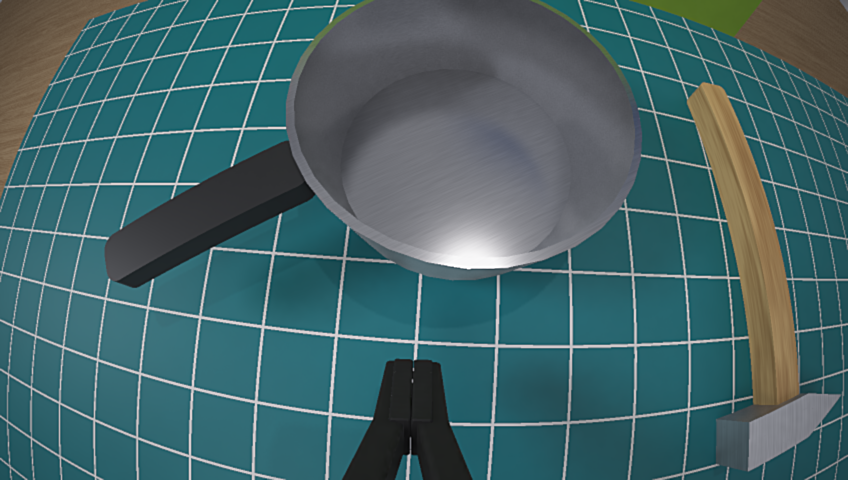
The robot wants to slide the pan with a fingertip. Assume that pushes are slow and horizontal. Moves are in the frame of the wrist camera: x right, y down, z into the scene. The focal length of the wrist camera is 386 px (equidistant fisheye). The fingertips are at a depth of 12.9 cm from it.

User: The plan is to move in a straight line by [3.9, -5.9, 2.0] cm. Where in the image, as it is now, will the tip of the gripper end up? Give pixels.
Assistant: [512, 213]

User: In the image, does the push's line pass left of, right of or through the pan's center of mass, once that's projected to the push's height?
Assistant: Right of it

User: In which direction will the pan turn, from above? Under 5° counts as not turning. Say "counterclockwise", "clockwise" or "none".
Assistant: counterclockwise

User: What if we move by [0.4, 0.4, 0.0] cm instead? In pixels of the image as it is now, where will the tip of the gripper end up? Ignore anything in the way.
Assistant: [423, 390]

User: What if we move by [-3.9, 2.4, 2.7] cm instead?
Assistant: [327, 404]

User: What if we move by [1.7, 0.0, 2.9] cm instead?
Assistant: [456, 355]

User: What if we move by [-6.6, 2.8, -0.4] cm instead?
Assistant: [242, 438]

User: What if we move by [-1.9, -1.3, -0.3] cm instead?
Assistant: [357, 344]
